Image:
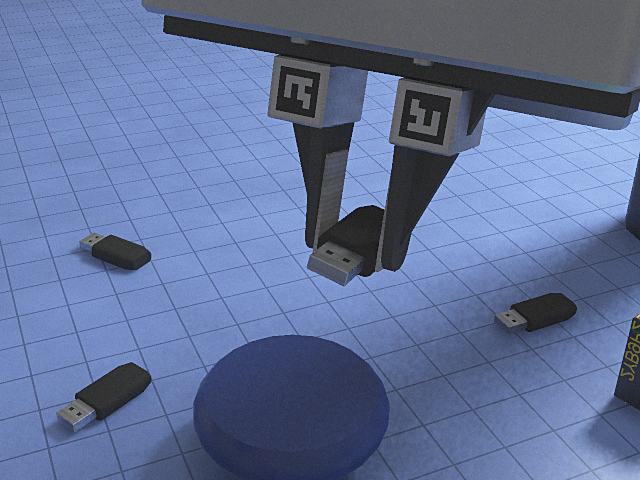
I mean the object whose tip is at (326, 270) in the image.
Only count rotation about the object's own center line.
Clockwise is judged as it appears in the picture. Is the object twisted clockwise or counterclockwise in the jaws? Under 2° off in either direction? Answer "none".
Clockwise
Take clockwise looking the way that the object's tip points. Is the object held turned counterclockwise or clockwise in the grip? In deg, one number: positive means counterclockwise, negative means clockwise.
11
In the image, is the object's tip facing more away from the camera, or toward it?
Toward
